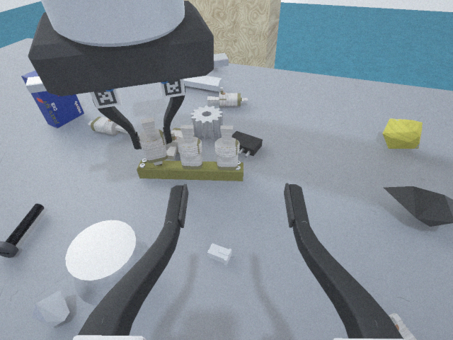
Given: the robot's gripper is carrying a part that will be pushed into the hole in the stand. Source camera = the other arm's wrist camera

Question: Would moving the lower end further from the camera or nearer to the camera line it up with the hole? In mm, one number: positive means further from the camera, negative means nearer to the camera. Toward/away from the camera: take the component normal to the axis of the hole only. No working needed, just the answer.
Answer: 1.6
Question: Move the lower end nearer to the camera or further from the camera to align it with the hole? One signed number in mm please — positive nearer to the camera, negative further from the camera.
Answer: -1.6
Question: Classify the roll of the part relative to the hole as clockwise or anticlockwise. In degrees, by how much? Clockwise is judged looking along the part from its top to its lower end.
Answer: Can't tell exactly from this view: probably between 11° anticlockwise and 55° anticlockwise. A closer look or another angle would help.
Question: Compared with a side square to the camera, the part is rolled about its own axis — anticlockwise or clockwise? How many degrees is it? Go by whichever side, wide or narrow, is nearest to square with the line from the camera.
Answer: Can't tell exactly from this view: probably between 22° clockwise and 23° anticlockwise. A closer look or another angle would help.
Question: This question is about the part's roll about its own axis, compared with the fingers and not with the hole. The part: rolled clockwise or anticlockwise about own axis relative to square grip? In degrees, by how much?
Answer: Hard to tell from this view: probably between 30° clockwise and 15° anticlockwise. A closer look or another angle would help.
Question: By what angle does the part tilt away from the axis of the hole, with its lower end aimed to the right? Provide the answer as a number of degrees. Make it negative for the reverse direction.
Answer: 0
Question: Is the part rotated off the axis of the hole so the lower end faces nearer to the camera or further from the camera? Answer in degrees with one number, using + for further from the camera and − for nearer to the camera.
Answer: 7
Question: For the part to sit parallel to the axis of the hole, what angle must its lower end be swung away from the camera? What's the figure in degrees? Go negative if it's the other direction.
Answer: -7
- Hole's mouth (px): [157, 164]
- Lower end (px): [158, 164]
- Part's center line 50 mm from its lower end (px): [148, 123]
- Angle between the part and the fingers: 0°
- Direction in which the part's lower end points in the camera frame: [-0.03, 0.65, 0.76]
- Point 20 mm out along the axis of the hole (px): [153, 148]
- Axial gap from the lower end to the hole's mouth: 1.5 mm
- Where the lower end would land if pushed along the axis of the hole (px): [158, 165]
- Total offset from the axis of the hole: 1.7 mm
